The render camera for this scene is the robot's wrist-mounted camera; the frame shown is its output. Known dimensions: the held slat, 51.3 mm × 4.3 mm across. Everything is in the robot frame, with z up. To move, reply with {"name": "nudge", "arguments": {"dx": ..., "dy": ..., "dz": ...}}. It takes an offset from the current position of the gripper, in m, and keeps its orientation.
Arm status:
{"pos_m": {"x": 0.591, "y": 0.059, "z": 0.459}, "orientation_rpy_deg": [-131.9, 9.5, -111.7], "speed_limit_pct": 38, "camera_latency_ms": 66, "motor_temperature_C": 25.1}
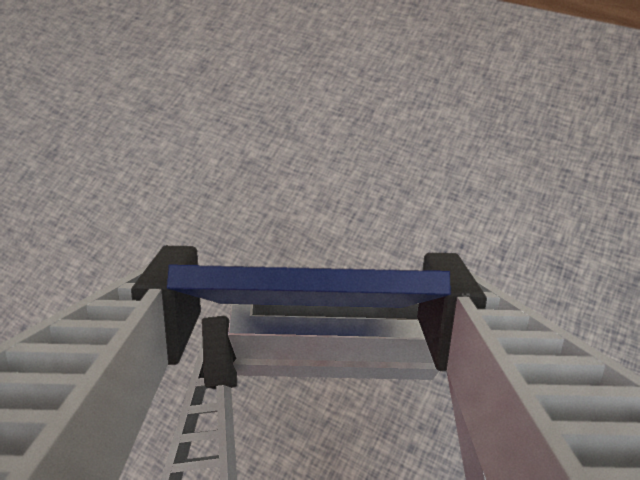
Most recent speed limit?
38%

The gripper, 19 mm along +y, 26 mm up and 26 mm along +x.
{"name": "nudge", "arguments": {"dx": 0.026, "dy": 0.019, "dz": 0.026}}
